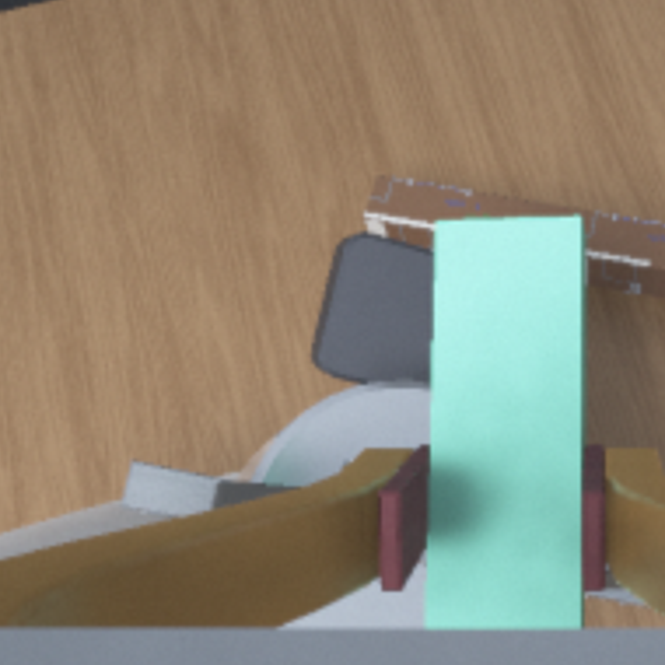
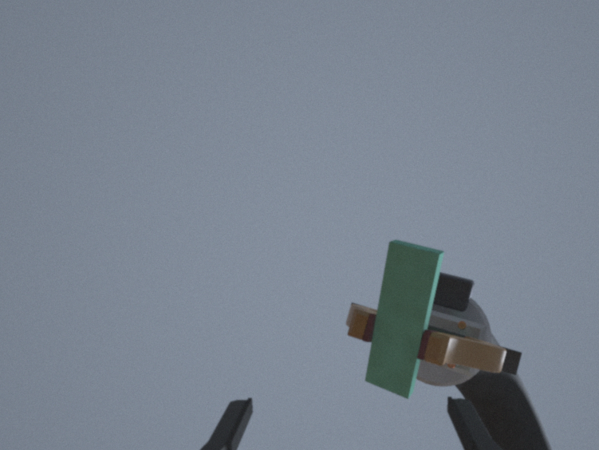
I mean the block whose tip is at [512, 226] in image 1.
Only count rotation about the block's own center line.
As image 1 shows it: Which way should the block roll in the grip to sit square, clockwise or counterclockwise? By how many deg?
5° clockwise
